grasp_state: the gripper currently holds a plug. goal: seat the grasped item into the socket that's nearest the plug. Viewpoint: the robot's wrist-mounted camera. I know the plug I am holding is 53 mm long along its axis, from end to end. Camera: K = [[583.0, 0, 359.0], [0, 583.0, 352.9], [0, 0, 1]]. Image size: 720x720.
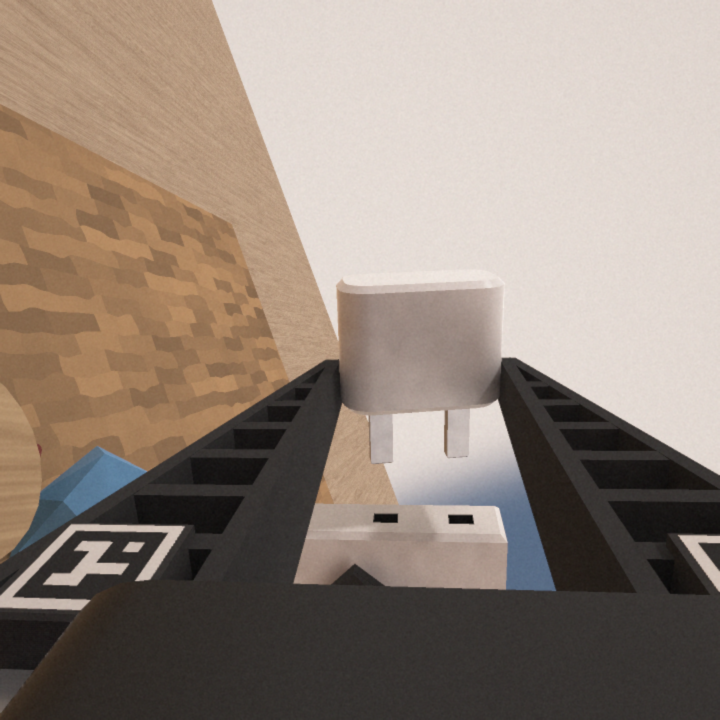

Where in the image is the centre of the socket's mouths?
x=423, y=518
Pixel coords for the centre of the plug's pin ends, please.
x=418, y=458
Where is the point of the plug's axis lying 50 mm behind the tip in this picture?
x=419, y=287
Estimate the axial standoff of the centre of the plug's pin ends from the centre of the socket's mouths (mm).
18.4 mm
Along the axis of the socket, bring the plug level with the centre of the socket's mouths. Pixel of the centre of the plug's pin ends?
x=419, y=513
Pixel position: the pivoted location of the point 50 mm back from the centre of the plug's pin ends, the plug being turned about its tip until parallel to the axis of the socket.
x=416, y=287
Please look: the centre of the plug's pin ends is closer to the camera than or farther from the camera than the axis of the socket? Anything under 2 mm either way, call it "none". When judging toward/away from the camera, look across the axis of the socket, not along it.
farther
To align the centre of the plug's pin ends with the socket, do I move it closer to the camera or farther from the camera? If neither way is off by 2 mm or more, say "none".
closer
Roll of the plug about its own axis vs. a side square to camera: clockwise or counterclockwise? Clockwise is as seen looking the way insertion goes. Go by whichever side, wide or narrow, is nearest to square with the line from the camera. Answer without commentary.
counterclockwise
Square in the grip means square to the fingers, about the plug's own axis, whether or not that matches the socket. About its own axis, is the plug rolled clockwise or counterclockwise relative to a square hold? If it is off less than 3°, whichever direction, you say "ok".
counterclockwise
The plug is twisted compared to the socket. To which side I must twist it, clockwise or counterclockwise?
Clockwise
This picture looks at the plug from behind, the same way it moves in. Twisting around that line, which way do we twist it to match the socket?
Clockwise.
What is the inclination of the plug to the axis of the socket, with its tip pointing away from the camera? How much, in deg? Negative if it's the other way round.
0
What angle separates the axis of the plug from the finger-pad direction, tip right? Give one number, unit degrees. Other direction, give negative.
-1
